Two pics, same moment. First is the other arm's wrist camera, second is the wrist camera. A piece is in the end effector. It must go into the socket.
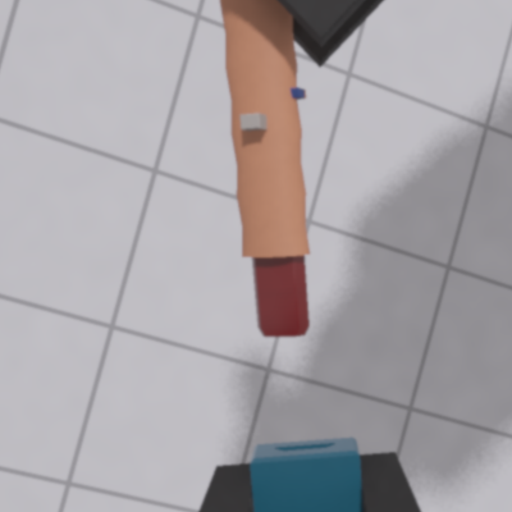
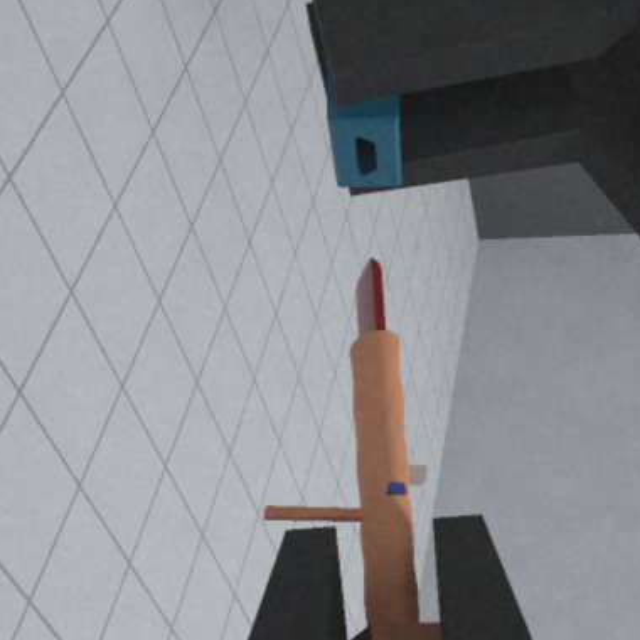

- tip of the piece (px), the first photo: [282, 336]
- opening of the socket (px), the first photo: [305, 447]
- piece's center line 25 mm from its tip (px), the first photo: [261, 72]
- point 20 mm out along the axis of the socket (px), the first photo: [289, 250]
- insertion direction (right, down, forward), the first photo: [0.06, 0.98, 0.19]
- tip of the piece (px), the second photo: [369, 270]
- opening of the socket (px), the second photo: [366, 156]
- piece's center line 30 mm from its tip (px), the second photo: [390, 583]
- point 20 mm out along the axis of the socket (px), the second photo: [371, 345]
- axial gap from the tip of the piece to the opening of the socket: 11.5 mm
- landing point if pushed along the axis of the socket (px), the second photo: [366, 165]
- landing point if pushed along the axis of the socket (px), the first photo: [291, 448]
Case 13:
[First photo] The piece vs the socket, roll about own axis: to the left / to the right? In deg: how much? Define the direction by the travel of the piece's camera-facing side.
left, 19°
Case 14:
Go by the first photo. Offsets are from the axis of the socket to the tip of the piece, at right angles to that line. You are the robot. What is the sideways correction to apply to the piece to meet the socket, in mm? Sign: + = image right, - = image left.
+1.4 mm
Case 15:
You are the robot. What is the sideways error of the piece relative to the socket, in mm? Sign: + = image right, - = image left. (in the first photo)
-1.4 mm
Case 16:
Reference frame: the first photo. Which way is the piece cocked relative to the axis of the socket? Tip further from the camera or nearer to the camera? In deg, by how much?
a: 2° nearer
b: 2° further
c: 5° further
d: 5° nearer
b
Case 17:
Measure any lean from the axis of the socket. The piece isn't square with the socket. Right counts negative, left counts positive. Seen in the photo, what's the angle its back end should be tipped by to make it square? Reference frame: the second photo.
2°
